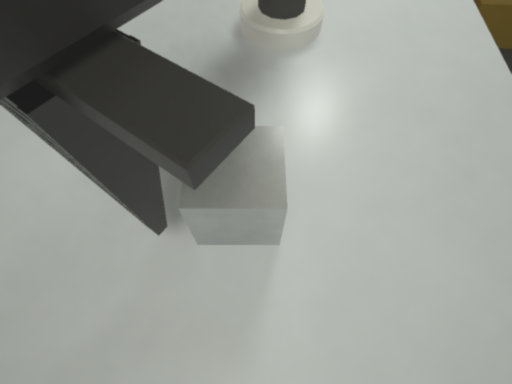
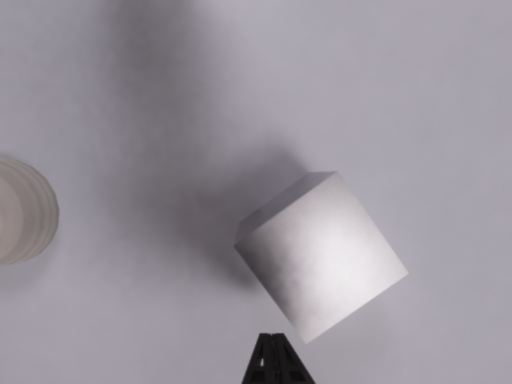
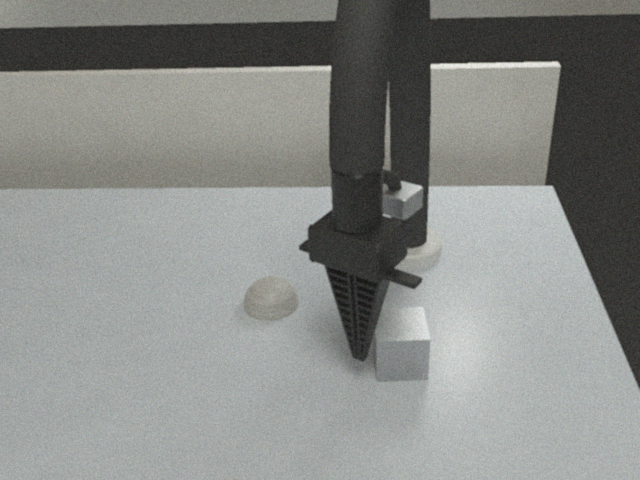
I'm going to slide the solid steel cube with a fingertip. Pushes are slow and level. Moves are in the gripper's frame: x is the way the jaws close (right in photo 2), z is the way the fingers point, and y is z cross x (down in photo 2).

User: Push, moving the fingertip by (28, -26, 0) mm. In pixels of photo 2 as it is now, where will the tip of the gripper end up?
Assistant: (324, 291)

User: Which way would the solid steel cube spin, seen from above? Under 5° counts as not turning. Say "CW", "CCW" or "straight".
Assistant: CCW

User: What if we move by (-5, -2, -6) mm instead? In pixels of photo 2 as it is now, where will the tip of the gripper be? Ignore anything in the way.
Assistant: (263, 342)

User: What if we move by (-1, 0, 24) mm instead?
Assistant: (266, 315)
